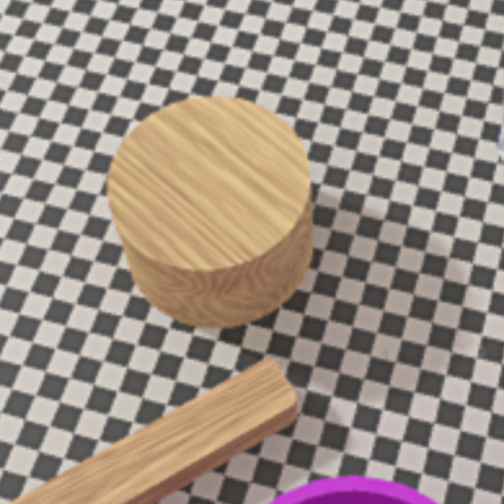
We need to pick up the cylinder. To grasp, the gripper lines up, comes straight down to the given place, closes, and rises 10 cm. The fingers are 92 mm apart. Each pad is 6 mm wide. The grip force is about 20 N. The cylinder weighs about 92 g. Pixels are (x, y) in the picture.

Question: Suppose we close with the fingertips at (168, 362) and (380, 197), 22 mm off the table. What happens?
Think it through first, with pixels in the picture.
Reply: Way in: clear.
The fingers overlap it by 21 mm from their tips.
They meet a corner or a slope.
That's too steep for friction to hold.
Answer: It slips out as the fingers close.
